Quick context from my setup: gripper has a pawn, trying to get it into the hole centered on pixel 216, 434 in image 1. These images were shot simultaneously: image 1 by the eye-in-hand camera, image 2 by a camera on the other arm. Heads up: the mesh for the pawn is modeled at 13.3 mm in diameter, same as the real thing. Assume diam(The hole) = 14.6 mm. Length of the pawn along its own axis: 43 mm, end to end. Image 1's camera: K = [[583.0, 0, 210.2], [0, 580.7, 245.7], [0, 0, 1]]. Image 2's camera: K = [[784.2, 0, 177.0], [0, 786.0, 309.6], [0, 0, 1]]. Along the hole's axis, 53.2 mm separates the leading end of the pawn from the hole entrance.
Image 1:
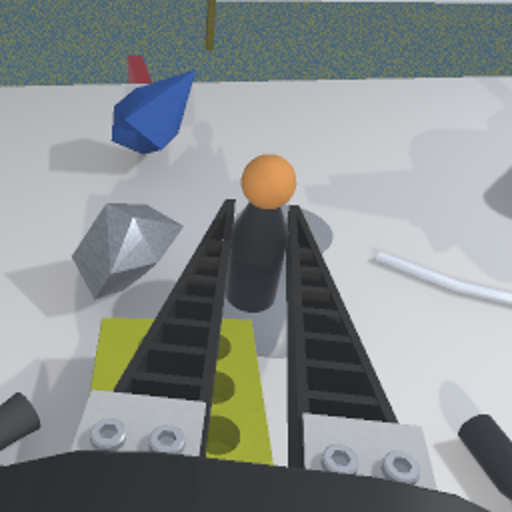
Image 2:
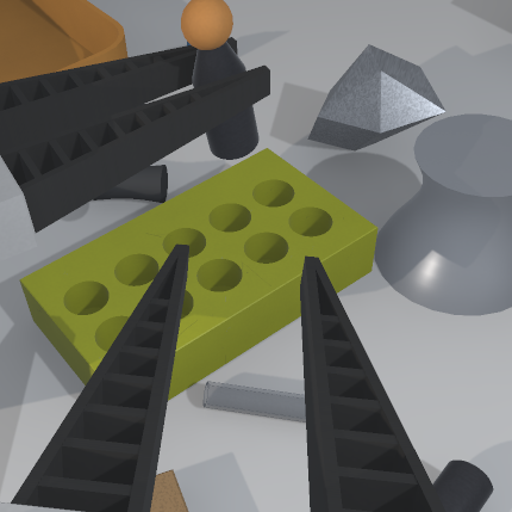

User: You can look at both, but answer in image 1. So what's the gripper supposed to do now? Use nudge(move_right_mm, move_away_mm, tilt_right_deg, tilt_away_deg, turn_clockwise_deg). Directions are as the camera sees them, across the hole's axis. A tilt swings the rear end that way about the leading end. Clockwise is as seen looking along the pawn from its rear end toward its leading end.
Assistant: nudge(-5.3, -4.2, -2, 10, 0)
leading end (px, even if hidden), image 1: [250, 294]
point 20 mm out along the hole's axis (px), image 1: [220, 390]
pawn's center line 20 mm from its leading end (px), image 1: [259, 239]
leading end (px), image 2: [234, 142]
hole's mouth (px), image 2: [219, 275]
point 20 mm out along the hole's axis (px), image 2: [216, 228]
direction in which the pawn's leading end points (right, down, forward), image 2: [0.23, 0.56, 0.80]
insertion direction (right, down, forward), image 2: [0.08, 0.66, 0.75]
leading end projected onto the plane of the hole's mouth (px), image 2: [239, 280]
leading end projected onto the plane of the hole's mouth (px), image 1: [234, 425]

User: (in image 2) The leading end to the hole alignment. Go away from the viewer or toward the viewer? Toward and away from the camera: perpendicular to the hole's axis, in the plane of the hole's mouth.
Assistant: away

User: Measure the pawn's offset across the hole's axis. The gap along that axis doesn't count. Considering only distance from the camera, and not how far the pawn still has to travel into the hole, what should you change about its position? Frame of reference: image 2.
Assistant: Move it farther from the camera
